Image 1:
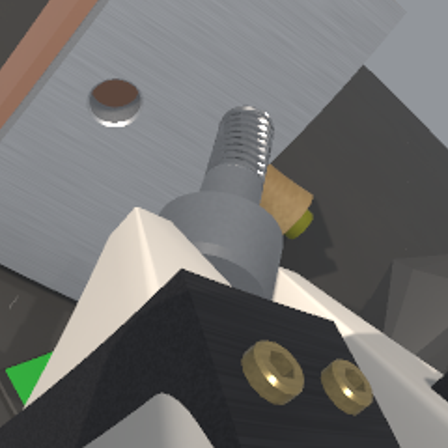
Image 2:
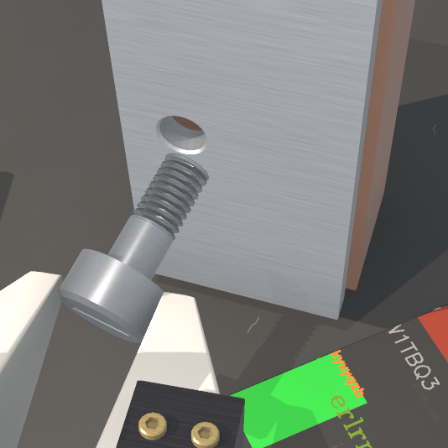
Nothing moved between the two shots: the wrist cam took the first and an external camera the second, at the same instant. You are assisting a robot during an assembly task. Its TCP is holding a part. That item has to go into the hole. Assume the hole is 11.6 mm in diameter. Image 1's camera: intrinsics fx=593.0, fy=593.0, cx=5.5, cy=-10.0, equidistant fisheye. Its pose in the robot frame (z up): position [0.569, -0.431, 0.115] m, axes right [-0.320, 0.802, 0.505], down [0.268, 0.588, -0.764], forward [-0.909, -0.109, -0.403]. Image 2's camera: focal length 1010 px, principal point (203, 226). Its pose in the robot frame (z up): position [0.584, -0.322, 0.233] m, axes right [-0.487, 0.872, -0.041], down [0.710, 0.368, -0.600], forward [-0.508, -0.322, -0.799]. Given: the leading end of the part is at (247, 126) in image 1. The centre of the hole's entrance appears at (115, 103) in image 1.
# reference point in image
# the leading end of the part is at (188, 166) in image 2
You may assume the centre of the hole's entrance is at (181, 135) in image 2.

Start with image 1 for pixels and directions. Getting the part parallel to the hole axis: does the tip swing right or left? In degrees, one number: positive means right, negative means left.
-19
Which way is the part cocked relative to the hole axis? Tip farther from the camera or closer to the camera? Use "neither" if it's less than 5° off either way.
neither
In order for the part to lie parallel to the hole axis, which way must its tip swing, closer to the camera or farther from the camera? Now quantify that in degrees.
farther, 3°
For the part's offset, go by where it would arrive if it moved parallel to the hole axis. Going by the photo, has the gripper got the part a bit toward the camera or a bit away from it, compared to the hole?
A bit toward the camera, 7.7 mm.
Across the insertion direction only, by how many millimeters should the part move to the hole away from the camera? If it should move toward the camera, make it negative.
+7.7 mm
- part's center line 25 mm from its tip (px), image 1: (219, 234)
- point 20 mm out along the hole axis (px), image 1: (114, 158)
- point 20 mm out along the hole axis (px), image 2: (152, 199)
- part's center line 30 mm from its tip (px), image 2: (113, 295)
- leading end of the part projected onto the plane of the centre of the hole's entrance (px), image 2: (228, 73)
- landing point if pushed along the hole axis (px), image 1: (223, 54)
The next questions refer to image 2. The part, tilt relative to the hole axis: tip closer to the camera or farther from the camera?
closer
